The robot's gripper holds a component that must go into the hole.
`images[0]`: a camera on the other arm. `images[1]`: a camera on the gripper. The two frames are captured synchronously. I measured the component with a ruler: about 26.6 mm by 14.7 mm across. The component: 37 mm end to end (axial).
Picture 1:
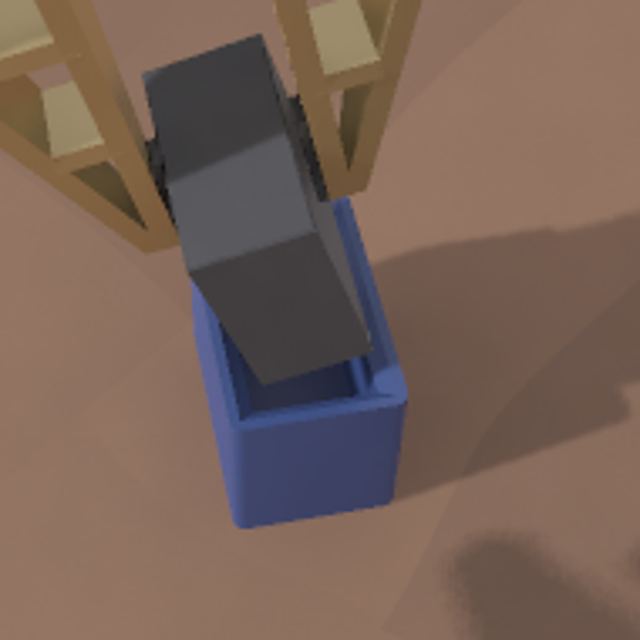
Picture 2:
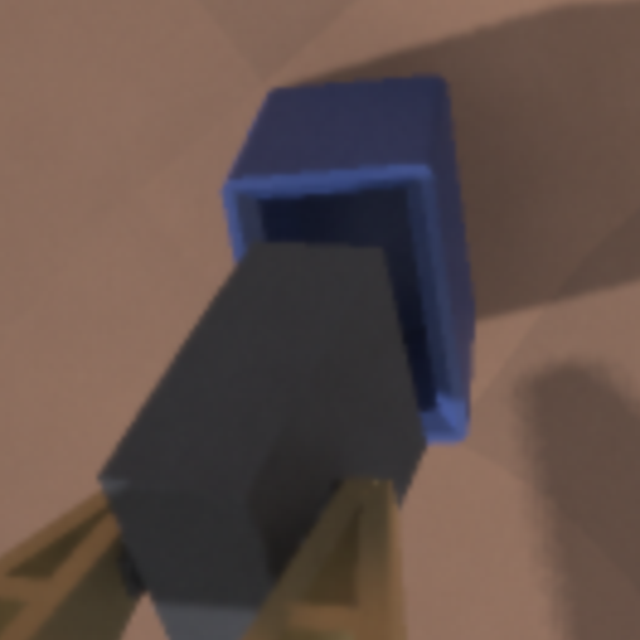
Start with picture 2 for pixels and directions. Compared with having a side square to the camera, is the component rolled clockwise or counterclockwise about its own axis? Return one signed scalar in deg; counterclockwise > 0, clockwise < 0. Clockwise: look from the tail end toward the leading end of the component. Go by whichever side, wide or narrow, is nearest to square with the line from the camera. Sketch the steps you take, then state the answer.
Across its leading end, its midline runs from (281, 340) to (406, 350)
Square to the camera, that would run from (283, 311) to (402, 378)
So it's rolled about 33° counterclockwise
Answer: +33
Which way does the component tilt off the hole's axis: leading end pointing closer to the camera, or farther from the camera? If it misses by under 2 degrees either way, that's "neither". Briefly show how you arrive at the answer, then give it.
If it were straight, the component would be seen about 31° from end-on
It's seen about 45° from end-on
Its tail end leans 45 - 31 = 14° farther from the camera, so its leading end points closer to the camera
Answer: Closer
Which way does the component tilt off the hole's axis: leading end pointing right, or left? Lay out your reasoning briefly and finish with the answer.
Leading end at (342, 345)
30 mm back along its center line: (237, 545)
If it were straight, that would be at (308, 513)
The difference has a component of 65.0 px left
At about 10.94 px/mm, that's 65.0 / 10.94 = 5.9 mm
Its tail end leans asin(5.9 / 30) = 11° that way, so its leading end points right
Answer: Right
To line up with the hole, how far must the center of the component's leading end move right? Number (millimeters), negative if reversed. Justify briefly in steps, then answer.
Leading end at (342, 345), hole at (348, 317)
Gap along the axis ≈ 6.1 mm
Pushed straight in, it lands at (348, 317)
Its miss has a component of 0.9 px right
Scale that way ≈ 8.99 px/mm
Offset = 0.9 / 8.99 = 0.1 mm
Answer: -0.1
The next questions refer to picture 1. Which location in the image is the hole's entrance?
(292, 304)
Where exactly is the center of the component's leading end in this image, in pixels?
(294, 278)
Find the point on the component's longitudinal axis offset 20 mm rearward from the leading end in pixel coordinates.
(258, 211)
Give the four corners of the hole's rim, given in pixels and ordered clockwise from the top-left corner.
(213, 230), (329, 212), (378, 384), (252, 405)
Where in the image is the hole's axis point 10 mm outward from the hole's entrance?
(293, 260)
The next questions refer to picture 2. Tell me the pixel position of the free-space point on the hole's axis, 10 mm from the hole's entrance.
(337, 363)
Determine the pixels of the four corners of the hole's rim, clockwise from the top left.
(254, 206), (404, 194), (437, 419), (298, 429)
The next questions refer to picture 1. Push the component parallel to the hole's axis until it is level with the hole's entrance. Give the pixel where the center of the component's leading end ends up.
(293, 304)
